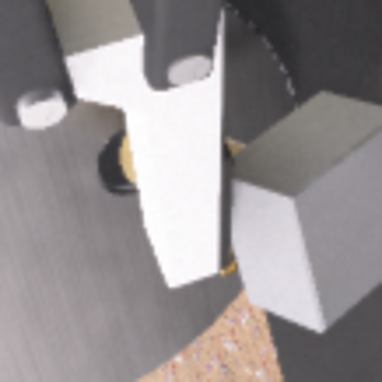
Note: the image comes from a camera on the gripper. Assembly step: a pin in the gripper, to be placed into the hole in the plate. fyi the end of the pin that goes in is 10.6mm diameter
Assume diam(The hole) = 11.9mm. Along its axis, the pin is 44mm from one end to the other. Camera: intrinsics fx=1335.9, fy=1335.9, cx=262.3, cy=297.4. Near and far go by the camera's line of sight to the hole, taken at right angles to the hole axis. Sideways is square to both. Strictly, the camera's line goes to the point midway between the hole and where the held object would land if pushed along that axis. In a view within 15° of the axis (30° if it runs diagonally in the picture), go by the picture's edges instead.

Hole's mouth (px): (134, 159)
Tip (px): (148, 150)
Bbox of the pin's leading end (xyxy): [120, 116, 174, 184]
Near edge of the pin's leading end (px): (129, 130)
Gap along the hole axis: 6.2 mm
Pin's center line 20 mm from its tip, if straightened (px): (210, 222)
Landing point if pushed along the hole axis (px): (130, 130)

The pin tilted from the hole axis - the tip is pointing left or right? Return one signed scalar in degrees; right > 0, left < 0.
-20

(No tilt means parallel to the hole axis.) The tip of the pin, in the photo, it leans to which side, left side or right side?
left

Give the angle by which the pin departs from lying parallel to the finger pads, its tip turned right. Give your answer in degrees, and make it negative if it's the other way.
-26

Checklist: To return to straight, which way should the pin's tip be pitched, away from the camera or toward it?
The tip should be pitched 4° toward the camera.

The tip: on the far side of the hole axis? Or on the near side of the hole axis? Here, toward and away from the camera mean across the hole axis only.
Near side

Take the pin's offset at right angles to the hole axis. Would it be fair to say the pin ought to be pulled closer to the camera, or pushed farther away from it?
pushed
